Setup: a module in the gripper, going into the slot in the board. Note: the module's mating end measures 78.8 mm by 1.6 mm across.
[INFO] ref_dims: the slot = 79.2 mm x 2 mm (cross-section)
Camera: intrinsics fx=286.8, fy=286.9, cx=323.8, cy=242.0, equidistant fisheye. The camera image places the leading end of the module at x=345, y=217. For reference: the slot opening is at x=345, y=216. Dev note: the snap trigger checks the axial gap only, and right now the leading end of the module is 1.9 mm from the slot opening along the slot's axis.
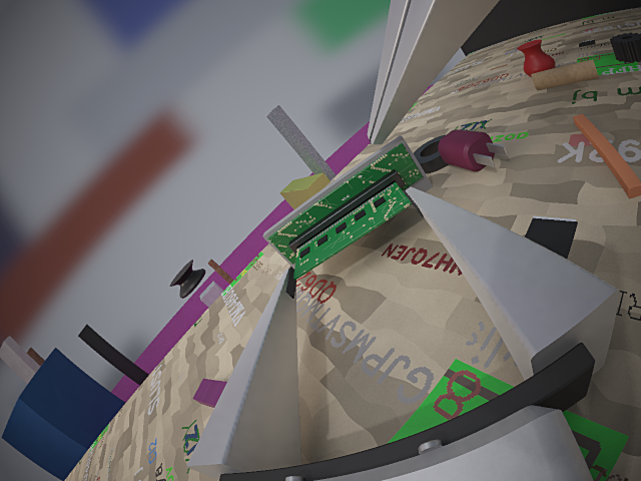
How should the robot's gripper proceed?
It's lined up and straight, so push it straight in.
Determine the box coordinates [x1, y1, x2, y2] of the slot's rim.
[298, 182, 394, 248]
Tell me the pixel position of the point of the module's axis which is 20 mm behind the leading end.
x=347, y=231
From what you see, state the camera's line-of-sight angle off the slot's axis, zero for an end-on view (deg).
24
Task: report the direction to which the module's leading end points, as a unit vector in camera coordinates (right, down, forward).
[-0.01, -0.49, 0.87]
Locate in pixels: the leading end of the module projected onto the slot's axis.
x=345, y=217
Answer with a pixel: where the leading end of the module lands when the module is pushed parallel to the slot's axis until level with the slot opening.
x=344, y=216
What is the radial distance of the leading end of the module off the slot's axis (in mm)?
0.2
